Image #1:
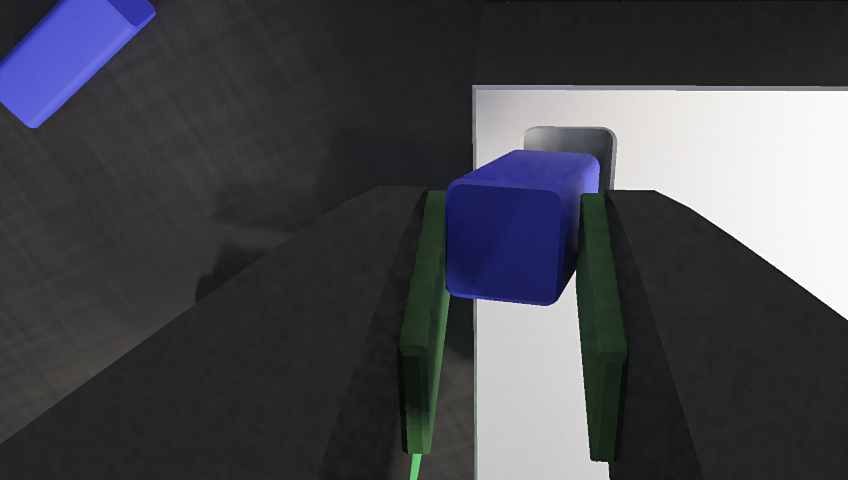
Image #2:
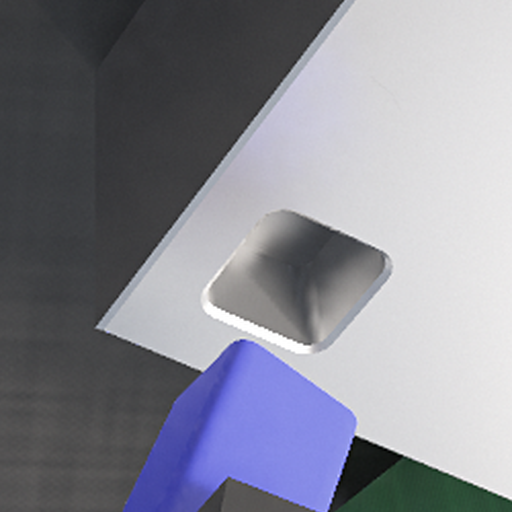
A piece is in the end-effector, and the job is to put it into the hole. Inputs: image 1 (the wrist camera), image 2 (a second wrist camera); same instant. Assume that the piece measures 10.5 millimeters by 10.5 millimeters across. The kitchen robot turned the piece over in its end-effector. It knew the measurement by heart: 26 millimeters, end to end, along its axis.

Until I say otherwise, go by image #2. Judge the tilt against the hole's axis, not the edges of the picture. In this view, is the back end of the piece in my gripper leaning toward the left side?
Yes

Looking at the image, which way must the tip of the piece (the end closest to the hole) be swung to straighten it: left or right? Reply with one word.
left

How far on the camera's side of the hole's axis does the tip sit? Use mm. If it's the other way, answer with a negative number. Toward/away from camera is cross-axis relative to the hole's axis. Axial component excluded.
-0.3

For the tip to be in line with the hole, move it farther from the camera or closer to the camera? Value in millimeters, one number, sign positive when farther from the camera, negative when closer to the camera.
-0.3

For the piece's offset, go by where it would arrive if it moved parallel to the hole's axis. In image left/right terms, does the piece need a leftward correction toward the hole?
No

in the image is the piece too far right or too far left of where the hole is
too far left

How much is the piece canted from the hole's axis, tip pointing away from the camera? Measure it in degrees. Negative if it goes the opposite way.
3.1

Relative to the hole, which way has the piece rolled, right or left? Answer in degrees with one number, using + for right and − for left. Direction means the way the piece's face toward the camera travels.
0.1

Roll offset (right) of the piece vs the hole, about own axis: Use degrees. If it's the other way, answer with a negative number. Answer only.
0.1
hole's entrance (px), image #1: [566, 170]
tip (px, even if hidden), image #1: [549, 198]
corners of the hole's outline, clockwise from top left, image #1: [523, 129], [614, 130], [608, 210], [521, 208]
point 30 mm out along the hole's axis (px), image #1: [578, 306]
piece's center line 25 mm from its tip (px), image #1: [504, 241]
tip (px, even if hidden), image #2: [265, 410]
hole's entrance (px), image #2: [296, 283]
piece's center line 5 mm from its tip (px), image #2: [244, 461]
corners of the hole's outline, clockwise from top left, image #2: [276, 207], [395, 262], [315, 355], [198, 304]
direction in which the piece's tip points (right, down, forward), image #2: [0.30, -0.53, 0.79]
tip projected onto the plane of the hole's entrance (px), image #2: [252, 293]
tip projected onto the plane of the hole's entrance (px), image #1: [547, 152]
